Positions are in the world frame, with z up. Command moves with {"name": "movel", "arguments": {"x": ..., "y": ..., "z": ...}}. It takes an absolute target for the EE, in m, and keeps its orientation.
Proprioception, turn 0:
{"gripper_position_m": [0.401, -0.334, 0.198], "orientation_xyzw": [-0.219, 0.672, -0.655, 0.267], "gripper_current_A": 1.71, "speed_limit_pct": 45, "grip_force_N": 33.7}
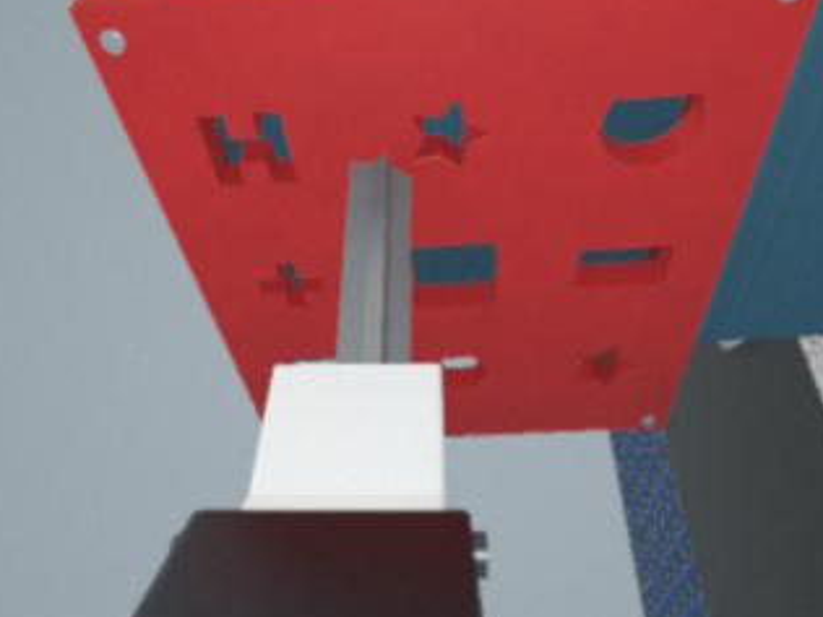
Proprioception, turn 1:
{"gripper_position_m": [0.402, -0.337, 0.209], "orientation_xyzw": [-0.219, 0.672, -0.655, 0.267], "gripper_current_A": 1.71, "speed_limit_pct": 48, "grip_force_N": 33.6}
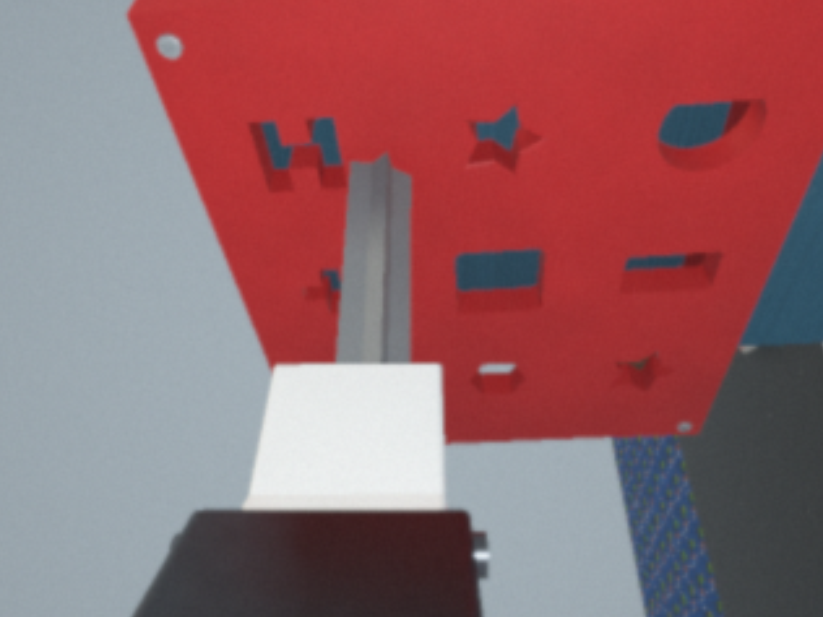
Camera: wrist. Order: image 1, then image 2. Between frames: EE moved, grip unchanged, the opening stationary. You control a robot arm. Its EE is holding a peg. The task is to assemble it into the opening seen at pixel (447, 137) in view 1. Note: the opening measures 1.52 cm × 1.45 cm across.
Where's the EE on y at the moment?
-0.337

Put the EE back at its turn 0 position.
{"name": "movel", "arguments": {"x": 0.401, "y": -0.334, "z": 0.198}}

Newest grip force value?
33.6 N
